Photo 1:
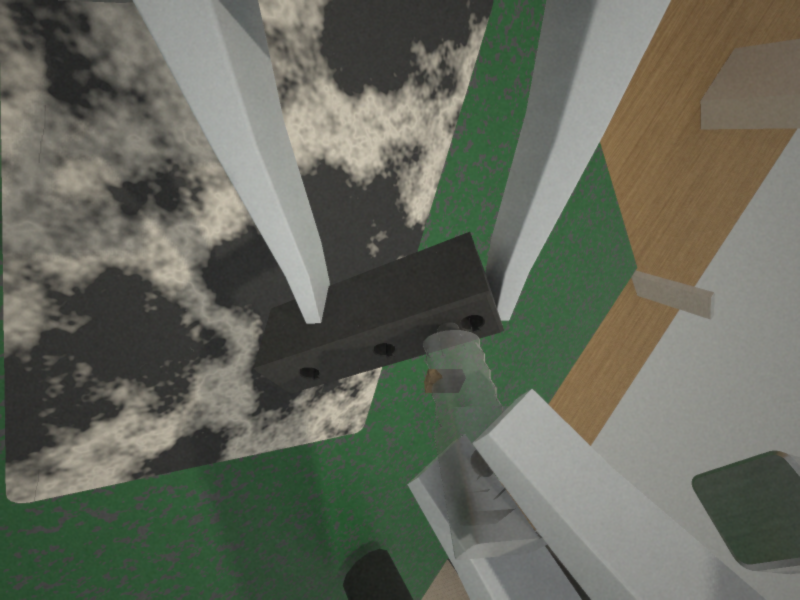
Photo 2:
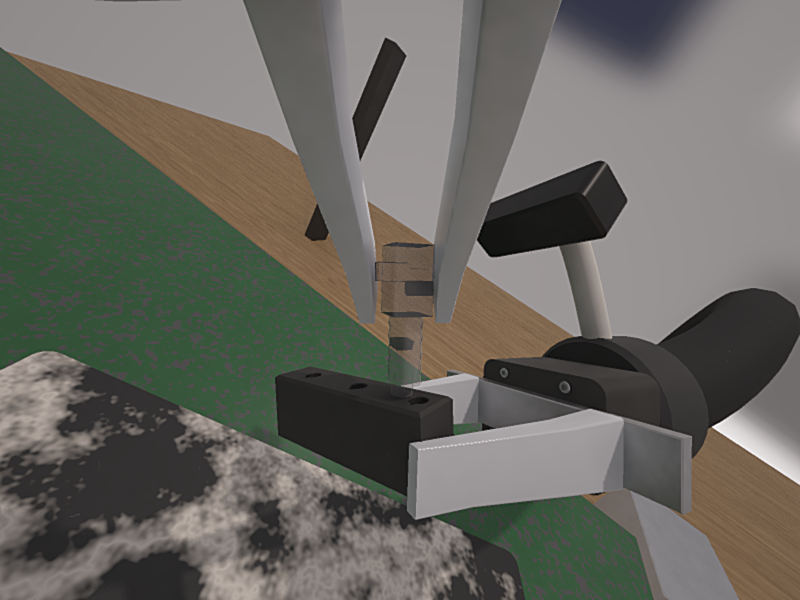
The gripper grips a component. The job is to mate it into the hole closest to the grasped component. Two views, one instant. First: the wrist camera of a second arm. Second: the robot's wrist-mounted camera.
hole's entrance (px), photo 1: (472, 323)
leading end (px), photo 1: (447, 329)
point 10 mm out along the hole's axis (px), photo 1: (479, 354)
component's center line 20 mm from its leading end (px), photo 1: (464, 394)
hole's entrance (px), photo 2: (418, 400)
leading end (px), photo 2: (403, 394)
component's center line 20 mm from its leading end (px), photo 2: (405, 334)
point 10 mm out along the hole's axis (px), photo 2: (417, 368)
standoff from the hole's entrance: 0.3 mm
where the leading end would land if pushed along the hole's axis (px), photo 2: (403, 395)
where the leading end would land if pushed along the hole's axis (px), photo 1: (447, 328)

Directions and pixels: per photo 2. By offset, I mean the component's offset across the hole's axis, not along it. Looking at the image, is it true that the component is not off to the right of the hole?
Yes

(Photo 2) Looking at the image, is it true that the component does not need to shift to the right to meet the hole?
No

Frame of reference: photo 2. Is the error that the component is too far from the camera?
Yes

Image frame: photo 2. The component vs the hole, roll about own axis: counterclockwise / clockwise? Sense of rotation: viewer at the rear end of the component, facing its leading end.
clockwise

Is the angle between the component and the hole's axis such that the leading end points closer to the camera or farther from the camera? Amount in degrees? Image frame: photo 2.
1 deg farther

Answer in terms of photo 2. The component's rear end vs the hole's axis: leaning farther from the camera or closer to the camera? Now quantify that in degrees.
1 deg closer

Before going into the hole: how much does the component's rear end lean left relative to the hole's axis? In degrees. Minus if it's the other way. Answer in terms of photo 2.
-4

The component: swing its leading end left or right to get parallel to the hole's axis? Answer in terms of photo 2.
right

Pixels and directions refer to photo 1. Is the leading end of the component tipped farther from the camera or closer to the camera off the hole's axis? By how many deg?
2 deg farther

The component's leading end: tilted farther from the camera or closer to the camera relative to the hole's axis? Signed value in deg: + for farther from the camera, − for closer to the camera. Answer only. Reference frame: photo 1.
2
